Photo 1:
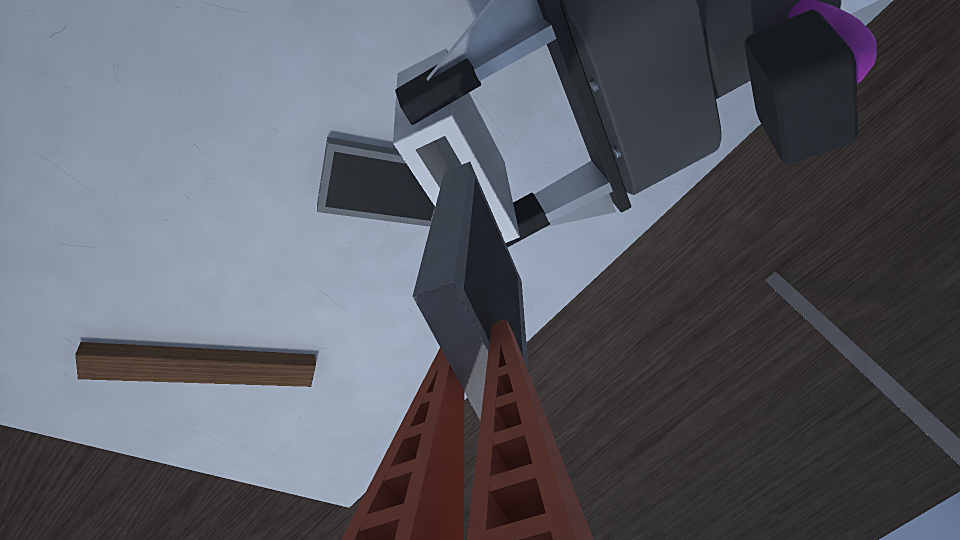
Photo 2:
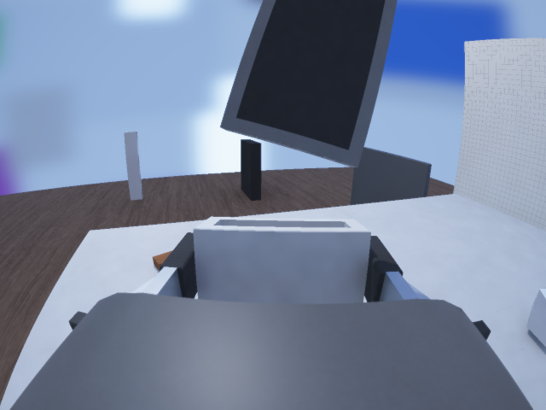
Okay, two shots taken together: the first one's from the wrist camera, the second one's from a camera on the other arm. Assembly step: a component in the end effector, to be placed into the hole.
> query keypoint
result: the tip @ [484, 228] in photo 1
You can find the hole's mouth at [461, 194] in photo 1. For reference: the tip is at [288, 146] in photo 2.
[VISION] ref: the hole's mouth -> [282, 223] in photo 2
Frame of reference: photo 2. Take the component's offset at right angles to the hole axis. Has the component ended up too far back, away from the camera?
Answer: No

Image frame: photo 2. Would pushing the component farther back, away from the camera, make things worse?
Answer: No

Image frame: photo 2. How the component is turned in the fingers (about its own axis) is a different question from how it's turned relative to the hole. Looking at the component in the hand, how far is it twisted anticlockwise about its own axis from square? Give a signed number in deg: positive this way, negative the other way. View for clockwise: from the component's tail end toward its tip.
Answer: -3.0

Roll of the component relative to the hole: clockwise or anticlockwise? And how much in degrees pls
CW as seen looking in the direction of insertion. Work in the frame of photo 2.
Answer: clockwise, 3.0 degrees

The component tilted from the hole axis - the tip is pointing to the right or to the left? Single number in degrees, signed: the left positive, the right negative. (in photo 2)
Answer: 15.6
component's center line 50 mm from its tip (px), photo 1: [481, 295]
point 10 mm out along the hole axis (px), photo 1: [462, 208]
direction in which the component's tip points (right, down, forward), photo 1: [0.03, -0.49, 0.87]
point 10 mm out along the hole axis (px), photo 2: [282, 200]
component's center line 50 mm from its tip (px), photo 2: [322, 33]
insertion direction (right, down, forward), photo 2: [-0.01, 0.99, 0.13]
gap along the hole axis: 31.7 mm
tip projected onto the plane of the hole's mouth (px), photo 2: [287, 228]
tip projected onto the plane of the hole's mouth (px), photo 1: [478, 182]

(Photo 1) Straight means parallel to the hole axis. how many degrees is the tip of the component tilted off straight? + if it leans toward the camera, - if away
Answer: -15.0°
